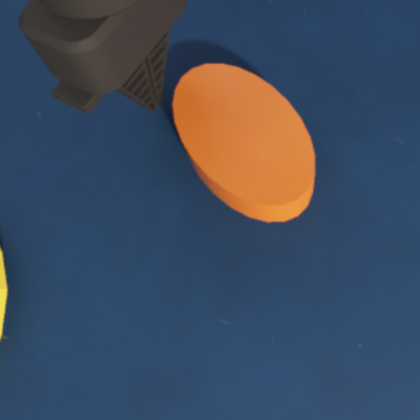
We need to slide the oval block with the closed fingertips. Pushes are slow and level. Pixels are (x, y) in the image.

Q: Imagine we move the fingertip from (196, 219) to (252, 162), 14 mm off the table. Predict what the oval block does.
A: It slides, and turns counterclockwise by about 20° (seen from above).
